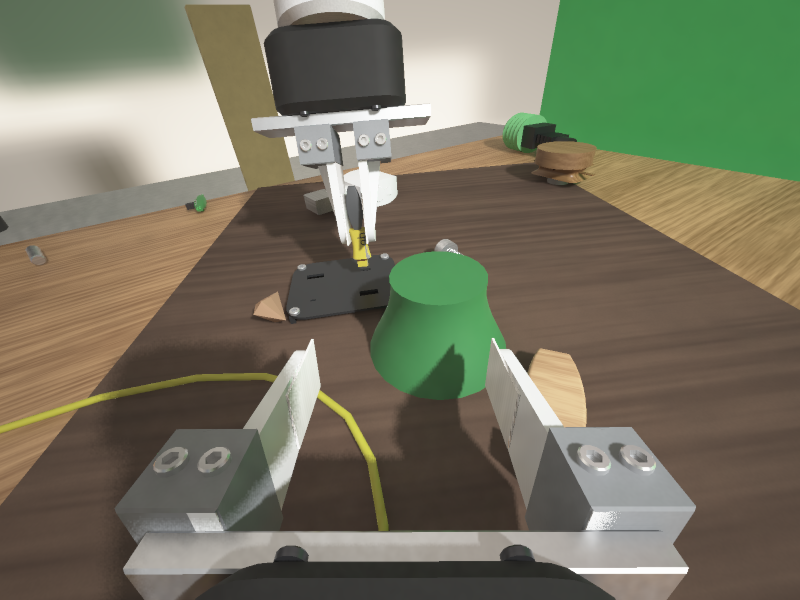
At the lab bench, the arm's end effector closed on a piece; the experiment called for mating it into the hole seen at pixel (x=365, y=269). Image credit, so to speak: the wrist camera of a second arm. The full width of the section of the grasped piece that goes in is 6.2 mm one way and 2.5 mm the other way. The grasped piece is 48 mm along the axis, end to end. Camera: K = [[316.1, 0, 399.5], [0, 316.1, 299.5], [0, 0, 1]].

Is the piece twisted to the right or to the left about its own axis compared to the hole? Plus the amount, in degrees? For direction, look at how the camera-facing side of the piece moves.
Can't tell exactly from this view: probably between 24.0 degrees left and 22.0 degrees right. A closer look or another angle would help.

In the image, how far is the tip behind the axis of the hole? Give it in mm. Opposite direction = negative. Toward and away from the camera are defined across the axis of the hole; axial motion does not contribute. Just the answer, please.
-10.0

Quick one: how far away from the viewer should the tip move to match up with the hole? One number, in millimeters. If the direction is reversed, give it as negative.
10.0

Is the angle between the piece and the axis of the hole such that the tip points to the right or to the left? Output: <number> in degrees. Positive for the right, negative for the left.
0.2

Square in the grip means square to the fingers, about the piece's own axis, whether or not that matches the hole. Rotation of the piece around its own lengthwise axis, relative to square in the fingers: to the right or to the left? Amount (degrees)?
Can't tell exactly from this view: somewhere between 36.0 degrees left and 11.0 degrees right. A closer look or another angle would help.

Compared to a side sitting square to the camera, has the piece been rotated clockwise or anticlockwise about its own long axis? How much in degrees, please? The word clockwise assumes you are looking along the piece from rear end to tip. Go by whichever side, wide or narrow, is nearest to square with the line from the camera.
Unclear from this view: somewhere between 18.0 degrees clockwise and 28.0 degrees anticlockwise. I'd look again from closer, or from another side.
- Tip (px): [363, 265]
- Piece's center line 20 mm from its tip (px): [358, 235]
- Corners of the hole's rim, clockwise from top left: [360, 269], [370, 267], [370, 269], [360, 271]
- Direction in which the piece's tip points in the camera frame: [0.07, 0.82, 0.57]
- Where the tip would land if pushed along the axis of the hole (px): [365, 277]
